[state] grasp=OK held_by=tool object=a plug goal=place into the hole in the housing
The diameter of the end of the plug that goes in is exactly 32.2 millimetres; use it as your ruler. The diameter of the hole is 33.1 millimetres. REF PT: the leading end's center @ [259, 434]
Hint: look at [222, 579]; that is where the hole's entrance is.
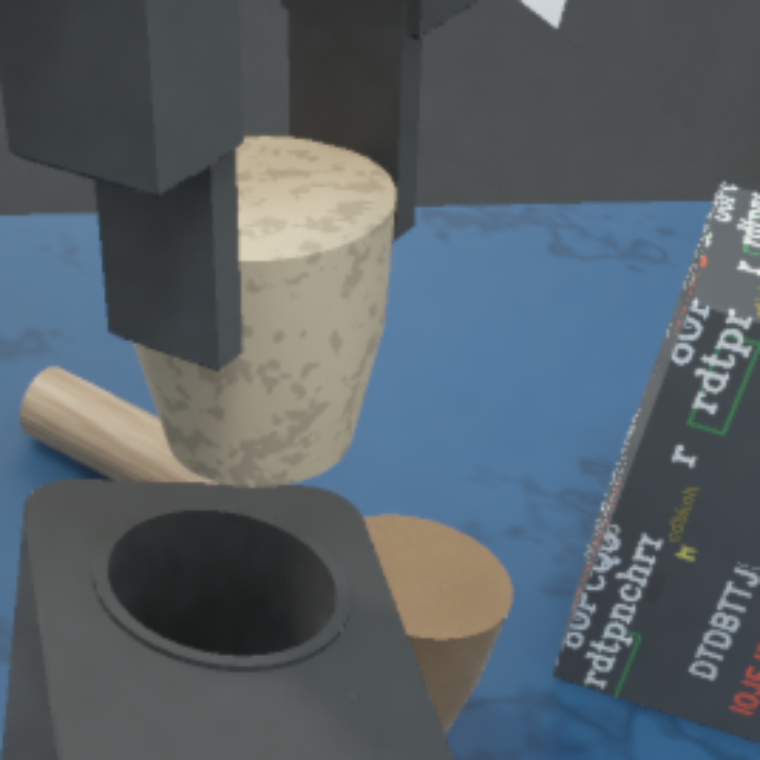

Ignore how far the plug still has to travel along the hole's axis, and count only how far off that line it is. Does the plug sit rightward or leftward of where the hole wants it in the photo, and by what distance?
Rightward, 1.2 mm

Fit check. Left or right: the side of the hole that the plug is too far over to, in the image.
Right

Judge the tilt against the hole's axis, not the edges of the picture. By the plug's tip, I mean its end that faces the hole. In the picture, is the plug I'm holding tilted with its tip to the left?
No

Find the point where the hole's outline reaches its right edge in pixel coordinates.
[336, 601]

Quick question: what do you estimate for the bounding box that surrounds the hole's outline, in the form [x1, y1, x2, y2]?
[107, 510, 336, 655]

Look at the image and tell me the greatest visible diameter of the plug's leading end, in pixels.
184 px

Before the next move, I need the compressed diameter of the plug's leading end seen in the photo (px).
99 px

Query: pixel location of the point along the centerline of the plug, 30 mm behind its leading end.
[254, 224]

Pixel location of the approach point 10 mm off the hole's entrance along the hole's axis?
[233, 523]

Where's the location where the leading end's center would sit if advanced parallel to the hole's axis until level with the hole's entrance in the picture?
[231, 580]
